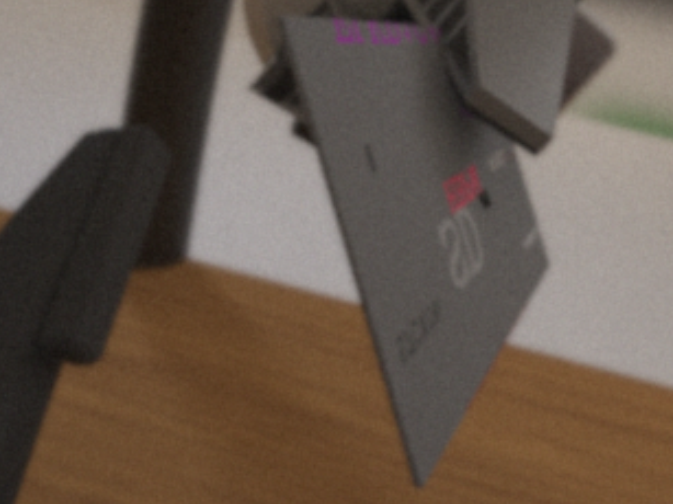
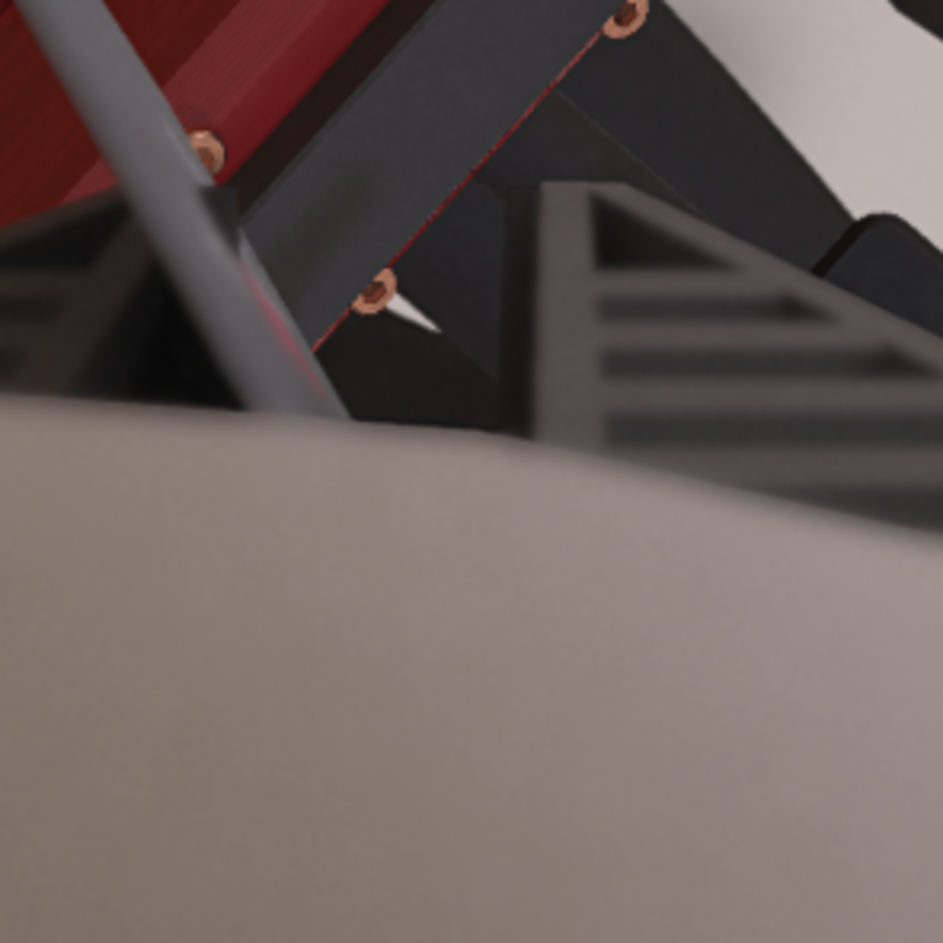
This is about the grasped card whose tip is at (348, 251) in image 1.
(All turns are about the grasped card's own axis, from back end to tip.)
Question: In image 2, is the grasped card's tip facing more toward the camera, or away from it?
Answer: Away
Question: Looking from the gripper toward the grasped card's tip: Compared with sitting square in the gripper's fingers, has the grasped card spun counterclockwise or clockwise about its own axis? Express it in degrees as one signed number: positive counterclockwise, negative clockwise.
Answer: 30
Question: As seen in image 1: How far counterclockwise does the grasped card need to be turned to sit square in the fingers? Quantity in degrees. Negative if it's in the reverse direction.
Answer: 30
